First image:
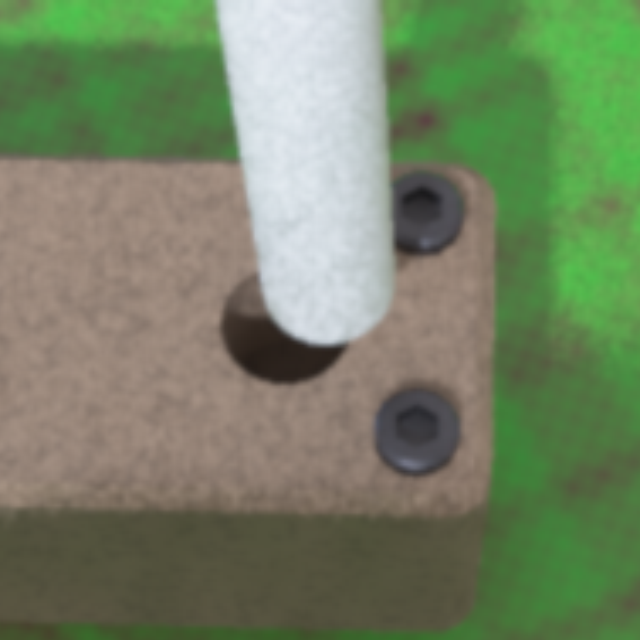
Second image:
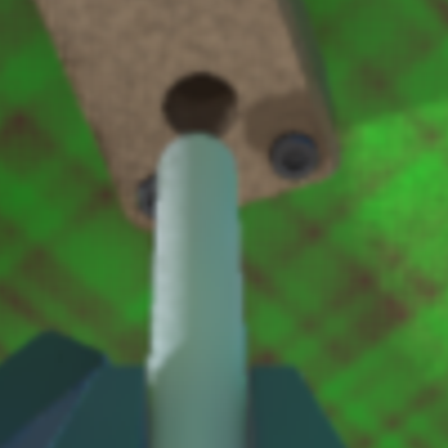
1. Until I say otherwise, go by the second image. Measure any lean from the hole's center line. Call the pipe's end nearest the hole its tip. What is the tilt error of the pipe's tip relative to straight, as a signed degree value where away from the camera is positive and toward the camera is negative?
+2°
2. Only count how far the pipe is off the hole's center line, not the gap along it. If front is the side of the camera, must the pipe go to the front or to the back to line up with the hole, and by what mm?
To the front, 4 mm.
